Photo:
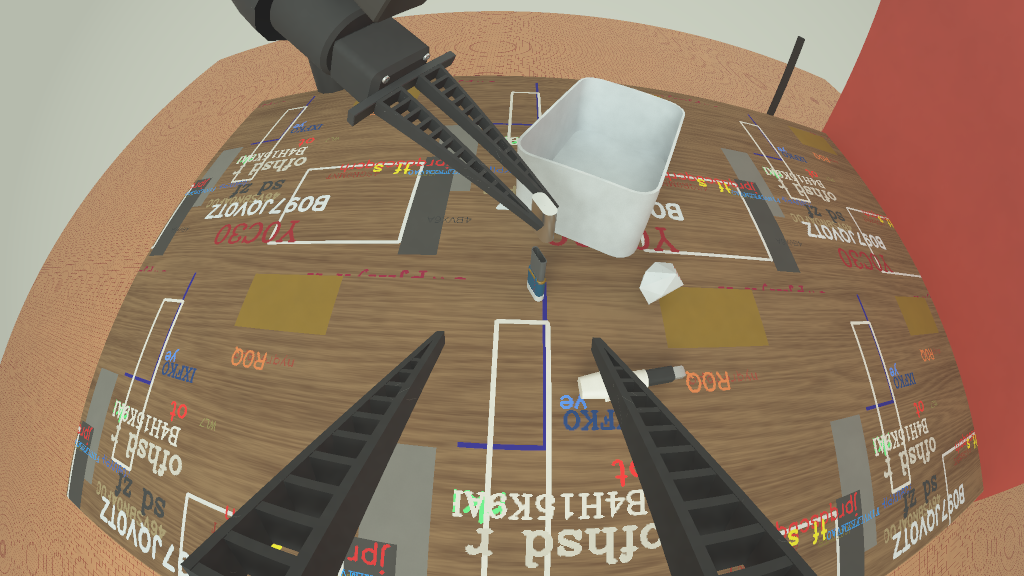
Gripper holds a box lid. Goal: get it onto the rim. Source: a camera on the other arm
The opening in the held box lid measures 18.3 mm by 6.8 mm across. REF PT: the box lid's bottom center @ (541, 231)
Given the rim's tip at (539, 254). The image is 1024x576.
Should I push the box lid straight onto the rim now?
Yes. It's lined up and straight, so guide it straight on.
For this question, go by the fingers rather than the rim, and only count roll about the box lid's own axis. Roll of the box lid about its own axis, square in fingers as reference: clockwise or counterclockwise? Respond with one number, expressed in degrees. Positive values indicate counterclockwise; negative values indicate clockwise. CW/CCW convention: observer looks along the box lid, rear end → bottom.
-31.7
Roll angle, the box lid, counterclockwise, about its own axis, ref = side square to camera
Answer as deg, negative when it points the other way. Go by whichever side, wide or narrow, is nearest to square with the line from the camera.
32.5
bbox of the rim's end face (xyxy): [531, 246, 546, 263]
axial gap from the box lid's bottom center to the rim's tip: 23.7 mm
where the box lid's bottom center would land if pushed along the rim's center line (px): (539, 254)
